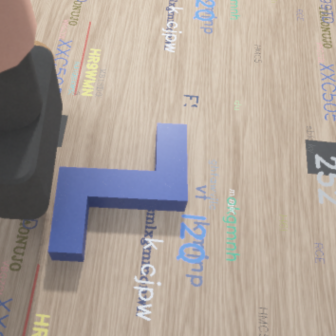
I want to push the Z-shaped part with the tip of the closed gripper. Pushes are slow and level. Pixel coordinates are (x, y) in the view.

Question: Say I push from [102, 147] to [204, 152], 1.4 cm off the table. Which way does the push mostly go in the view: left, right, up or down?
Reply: right

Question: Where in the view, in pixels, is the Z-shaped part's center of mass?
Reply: [122, 189]

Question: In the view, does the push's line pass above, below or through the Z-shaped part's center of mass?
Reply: Above it

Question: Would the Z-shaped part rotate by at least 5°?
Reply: Yes
